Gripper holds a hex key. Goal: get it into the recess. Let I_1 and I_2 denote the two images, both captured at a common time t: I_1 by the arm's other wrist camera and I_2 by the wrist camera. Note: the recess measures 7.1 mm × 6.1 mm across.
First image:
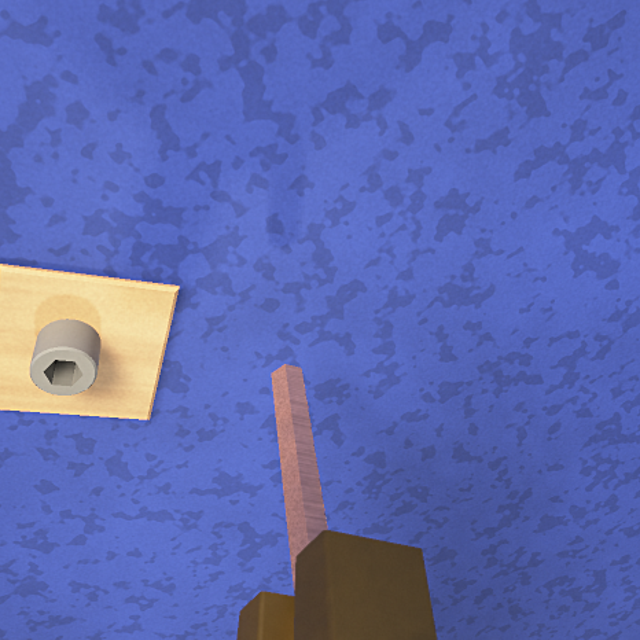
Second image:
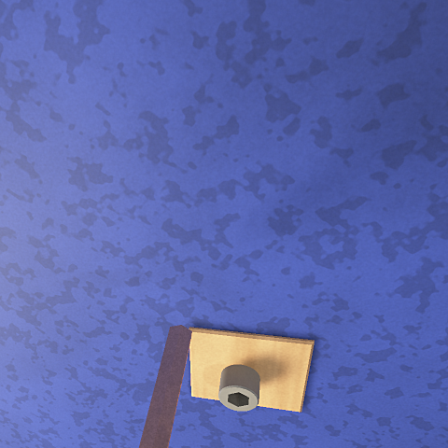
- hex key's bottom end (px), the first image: x=287, y=375
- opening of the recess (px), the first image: x=63, y=373
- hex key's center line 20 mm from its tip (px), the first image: x=299, y=463
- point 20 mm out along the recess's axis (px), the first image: x=47, y=458
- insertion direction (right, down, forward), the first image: [-0.18, -0.52, 0.84]
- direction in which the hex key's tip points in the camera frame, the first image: [-0.13, -0.50, 0.86]
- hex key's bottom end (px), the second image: x=180, y=332
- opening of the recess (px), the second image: x=238, y=399
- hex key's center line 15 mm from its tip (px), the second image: x=169, y=382
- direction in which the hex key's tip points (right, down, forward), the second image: [0.26, -0.64, 0.72]
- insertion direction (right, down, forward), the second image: [0.26, -0.61, 0.75]
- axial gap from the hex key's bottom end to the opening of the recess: 0.0112 m
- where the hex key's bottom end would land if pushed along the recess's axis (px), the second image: x=187, y=301
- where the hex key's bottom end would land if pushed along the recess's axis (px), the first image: x=279, y=335
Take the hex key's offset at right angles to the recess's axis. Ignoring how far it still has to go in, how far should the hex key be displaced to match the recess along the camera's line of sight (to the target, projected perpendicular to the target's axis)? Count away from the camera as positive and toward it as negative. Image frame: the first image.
+7.4 mm
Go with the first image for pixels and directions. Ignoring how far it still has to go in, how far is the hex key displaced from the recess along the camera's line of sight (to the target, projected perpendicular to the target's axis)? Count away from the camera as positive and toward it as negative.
-7.4 mm
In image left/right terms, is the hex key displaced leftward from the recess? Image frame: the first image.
No
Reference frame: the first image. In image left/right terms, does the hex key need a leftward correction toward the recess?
Yes
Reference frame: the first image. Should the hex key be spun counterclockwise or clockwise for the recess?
Counterclockwise
